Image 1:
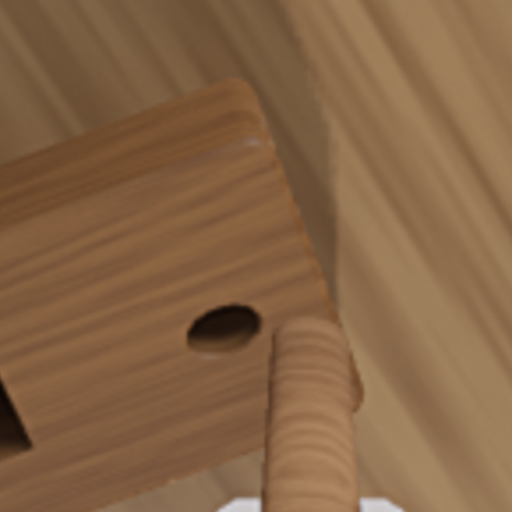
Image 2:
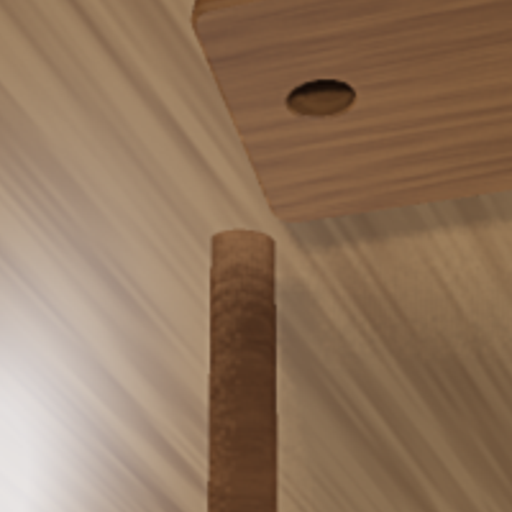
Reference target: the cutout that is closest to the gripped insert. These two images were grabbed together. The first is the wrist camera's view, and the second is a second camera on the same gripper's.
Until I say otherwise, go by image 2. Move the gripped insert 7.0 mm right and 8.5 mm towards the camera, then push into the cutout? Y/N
No. Tilt the gripped insert's back end 8 deg left and 8 deg towards the camera, pivoting on its leading end. Turn it 27 deg counterclockwise, as seen from its back end. Then make that move, and push it straight in.
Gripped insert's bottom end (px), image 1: (310, 340)
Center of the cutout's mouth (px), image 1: (223, 331)
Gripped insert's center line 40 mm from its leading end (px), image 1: (310, 473)
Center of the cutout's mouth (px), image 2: (321, 99)
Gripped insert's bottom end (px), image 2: (243, 241)
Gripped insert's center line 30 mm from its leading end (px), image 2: (243, 446)
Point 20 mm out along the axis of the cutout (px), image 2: (305, 206)
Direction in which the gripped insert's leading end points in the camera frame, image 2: [0.00, -0.91, 0.42]
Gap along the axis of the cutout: 19.6 mm
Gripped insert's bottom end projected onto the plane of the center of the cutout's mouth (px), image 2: (261, 139)
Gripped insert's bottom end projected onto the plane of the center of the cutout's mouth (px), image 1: (288, 267)

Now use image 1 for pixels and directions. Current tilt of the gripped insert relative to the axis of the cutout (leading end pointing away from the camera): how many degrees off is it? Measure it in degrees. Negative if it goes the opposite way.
10

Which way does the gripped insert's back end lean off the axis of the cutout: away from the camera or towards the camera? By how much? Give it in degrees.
Towards, 10 deg

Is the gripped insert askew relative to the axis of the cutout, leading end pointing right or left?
Right

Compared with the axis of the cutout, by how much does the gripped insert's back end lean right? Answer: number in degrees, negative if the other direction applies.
-5
